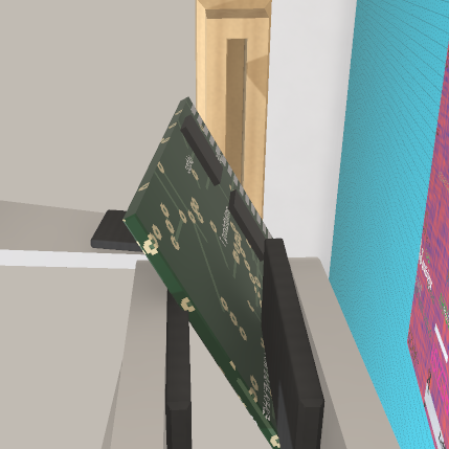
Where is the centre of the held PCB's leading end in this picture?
x=246, y=201
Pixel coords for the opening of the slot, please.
x=235, y=153
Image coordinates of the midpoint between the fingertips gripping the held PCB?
x=224, y=286
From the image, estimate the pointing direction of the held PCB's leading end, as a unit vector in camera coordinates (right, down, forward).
[0.11, -0.35, 0.93]
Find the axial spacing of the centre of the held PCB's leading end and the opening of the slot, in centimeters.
1.4
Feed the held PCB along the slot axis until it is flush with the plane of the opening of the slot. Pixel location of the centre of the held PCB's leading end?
x=239, y=166
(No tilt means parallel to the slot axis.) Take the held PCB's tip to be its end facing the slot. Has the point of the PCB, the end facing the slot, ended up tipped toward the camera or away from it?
Away from it
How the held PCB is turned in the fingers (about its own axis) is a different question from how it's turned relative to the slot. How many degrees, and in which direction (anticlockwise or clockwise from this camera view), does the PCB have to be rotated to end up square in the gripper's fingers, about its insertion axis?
30°, clockwise
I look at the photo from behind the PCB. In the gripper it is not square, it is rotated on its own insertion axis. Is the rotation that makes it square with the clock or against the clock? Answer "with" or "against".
with
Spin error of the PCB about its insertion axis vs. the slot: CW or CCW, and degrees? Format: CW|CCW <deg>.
CCW 30
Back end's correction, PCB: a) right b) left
a
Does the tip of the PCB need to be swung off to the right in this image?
No.
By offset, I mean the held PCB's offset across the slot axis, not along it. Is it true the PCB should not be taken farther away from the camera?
Yes
